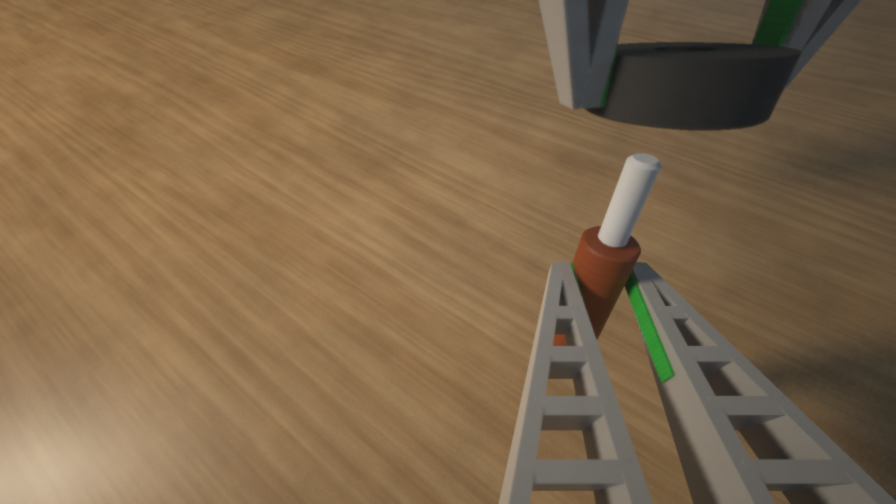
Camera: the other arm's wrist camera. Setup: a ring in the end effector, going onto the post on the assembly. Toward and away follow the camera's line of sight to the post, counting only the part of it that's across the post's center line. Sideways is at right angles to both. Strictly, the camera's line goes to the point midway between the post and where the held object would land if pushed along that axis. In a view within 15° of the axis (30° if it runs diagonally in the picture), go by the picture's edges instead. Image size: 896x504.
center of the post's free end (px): (645, 158)
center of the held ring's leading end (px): (665, 107)
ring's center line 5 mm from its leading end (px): (675, 76)
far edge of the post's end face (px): (647, 154)
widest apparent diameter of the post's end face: 26 px
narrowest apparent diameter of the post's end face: 9 px
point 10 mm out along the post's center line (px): (666, 108)
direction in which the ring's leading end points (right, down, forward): [0.03, 0.82, 0.58]
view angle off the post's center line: 68 deg
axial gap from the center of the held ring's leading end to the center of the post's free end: 10.9 mm
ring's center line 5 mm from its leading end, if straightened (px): (678, 77)
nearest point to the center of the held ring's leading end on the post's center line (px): (668, 103)
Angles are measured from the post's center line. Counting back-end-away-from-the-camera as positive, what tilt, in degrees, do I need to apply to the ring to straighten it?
-3 degrees
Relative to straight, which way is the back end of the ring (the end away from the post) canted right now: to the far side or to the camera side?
Far side
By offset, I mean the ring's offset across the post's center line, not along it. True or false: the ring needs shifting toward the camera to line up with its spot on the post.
False
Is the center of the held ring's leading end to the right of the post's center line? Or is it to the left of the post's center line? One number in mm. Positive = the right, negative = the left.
-0.1
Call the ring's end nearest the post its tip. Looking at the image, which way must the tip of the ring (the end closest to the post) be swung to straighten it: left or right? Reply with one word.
left
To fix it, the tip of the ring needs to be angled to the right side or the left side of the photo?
It needs to be angled to the left side.
